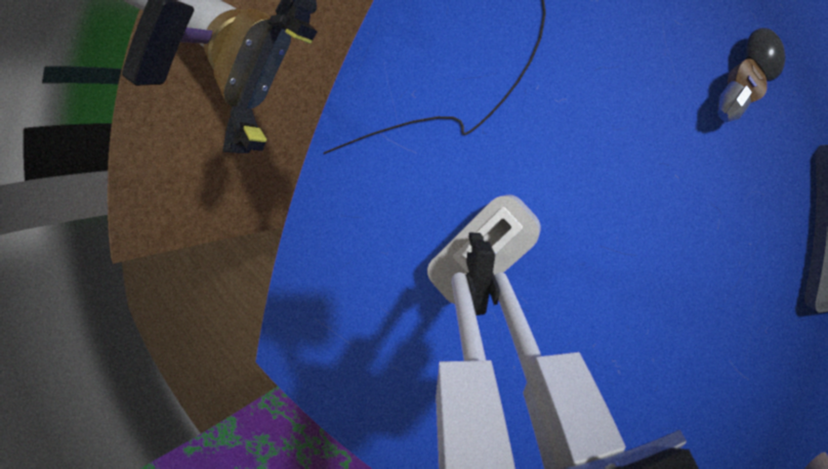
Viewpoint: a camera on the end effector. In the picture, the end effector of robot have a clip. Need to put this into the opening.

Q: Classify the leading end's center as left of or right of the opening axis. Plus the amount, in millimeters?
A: left, 7.2 mm

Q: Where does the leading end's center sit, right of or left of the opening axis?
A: left
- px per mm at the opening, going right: 1.5
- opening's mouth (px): (486, 242)

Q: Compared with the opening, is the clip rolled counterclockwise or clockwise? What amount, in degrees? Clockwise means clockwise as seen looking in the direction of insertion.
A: counterclockwise, 40°

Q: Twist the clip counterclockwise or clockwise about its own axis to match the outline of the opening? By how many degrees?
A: clockwise, 40°
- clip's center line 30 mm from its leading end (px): (480, 282)
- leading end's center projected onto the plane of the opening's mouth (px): (474, 254)

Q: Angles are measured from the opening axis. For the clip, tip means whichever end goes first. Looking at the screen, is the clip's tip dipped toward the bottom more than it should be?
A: No

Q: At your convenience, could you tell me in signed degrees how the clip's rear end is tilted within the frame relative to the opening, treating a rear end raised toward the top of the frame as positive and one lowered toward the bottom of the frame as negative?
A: -14°
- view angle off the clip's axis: 30°
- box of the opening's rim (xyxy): [461, 216, 512, 266]
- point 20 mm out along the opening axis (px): (478, 249)

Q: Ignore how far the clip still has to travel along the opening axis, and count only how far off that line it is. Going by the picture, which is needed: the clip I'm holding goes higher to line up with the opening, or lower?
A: higher
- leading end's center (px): (472, 256)

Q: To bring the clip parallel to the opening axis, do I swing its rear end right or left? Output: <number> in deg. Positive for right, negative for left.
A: -24
